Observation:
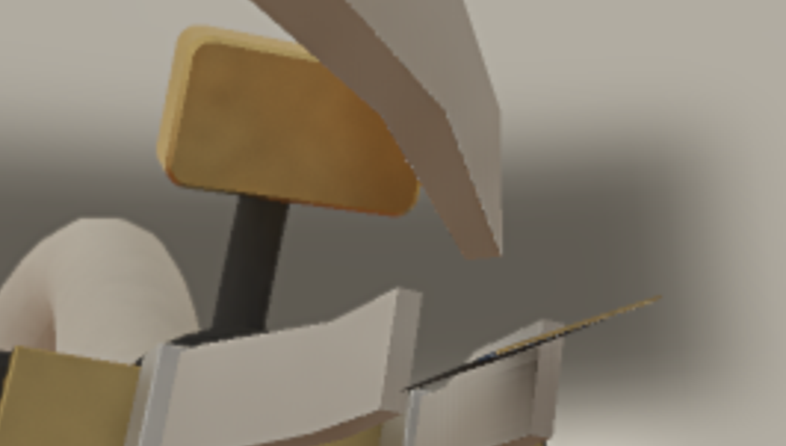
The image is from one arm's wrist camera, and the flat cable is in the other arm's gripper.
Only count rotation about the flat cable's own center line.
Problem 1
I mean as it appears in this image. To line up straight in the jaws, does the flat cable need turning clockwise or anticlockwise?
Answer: Clockwise
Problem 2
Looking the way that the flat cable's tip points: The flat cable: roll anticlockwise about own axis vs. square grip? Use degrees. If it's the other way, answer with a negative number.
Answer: -28
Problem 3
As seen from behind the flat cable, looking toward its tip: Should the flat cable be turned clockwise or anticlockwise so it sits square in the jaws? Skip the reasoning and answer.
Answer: Anticlockwise
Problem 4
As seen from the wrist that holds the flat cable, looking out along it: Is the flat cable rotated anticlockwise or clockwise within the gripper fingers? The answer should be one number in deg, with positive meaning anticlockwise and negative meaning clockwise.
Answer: -28
